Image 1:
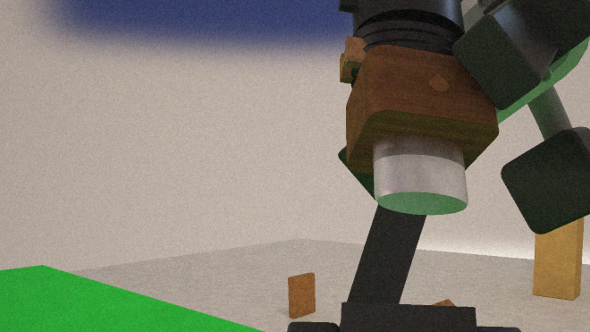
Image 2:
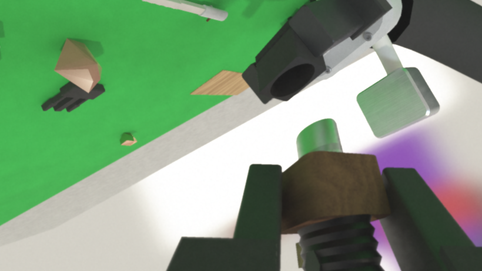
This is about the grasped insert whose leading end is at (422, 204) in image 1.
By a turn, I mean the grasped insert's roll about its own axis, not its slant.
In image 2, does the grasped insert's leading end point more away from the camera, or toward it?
away
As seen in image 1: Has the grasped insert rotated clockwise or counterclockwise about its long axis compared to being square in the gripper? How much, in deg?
24 deg counterclockwise
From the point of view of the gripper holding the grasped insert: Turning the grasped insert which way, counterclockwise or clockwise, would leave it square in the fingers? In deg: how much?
24 deg counterclockwise
